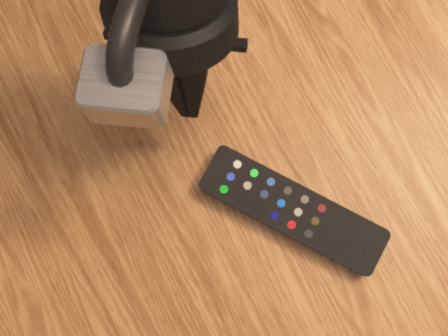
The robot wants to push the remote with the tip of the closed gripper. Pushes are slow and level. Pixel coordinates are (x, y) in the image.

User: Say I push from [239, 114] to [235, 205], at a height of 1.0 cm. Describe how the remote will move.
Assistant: It slides, and turns counterclockwise by about 25° (seen from above).
